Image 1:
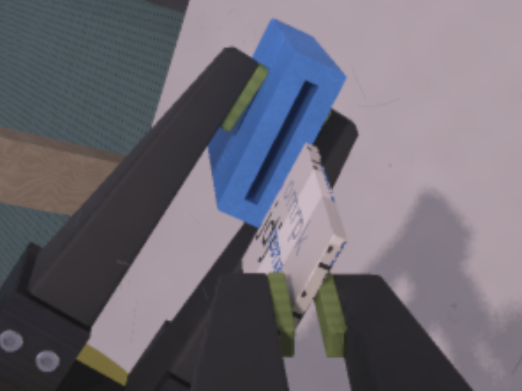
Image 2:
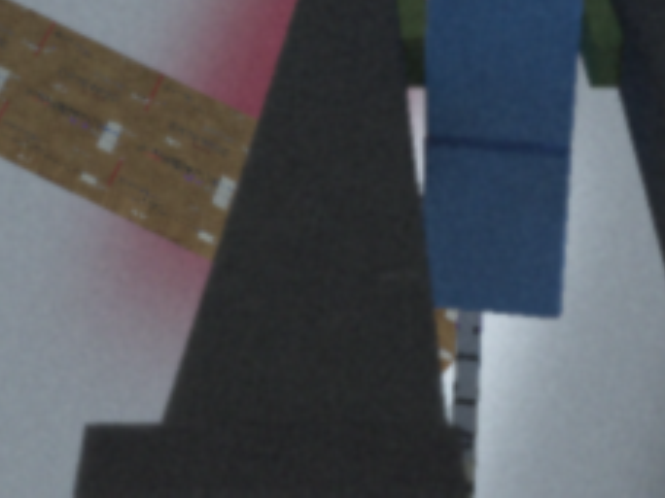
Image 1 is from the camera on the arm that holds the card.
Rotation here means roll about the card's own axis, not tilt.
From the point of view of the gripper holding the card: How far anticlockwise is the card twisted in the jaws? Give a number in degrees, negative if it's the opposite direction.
-25
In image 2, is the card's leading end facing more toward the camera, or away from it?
Toward
